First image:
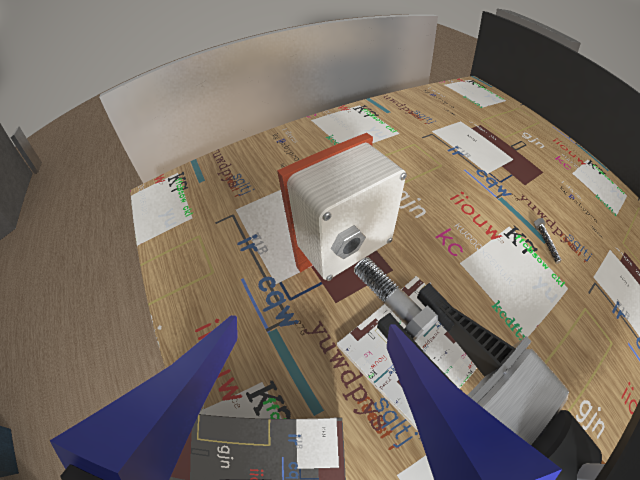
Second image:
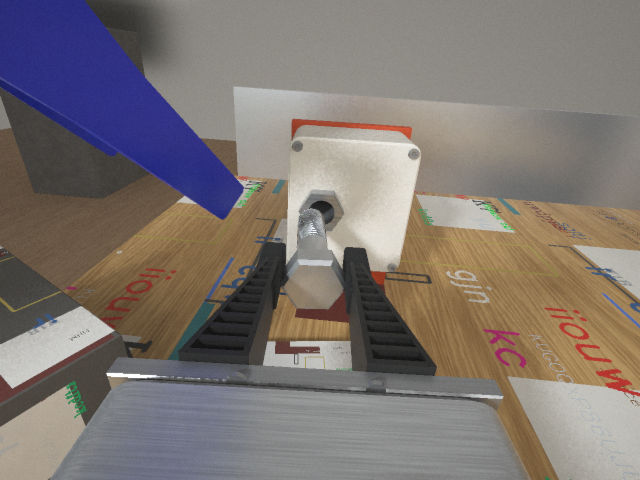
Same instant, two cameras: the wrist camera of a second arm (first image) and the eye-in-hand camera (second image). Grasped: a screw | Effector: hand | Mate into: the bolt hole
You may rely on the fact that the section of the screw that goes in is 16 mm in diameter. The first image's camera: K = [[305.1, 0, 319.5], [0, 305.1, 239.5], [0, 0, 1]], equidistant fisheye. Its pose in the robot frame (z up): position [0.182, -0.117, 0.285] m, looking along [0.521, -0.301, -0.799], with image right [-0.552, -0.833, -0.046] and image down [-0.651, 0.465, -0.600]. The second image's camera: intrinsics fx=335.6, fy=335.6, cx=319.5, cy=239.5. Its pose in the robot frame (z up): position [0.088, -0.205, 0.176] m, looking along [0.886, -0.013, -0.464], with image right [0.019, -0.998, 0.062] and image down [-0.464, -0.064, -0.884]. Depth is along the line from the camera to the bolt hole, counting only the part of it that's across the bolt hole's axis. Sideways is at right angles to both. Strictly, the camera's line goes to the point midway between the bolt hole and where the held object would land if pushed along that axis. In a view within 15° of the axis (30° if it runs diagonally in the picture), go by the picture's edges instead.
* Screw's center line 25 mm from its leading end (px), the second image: [311, 239]
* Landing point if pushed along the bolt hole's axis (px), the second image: [312, 207]
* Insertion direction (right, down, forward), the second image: [0.02, -0.46, 0.89]
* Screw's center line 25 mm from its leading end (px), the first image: [383, 287]
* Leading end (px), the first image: [361, 264]
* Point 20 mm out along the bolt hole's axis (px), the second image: [321, 226]
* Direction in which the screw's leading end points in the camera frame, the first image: [-0.60, -0.62, 0.51]
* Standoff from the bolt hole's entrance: 19.5 mm
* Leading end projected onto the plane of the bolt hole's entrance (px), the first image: [345, 247]
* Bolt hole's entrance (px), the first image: [351, 246]

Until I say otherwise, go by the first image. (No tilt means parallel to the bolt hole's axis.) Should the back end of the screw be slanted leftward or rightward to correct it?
It should be slanted leftward.

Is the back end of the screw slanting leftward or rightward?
It slants rightward.
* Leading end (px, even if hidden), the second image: [311, 220]
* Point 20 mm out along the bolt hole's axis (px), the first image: [367, 263]

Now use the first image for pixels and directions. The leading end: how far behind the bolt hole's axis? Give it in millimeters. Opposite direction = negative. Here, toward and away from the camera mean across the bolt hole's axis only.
-5.4

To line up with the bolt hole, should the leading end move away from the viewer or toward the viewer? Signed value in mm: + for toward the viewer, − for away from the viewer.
-5.4

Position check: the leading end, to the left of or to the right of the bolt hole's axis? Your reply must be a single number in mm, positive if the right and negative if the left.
-4.2
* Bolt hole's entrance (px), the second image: [321, 213]
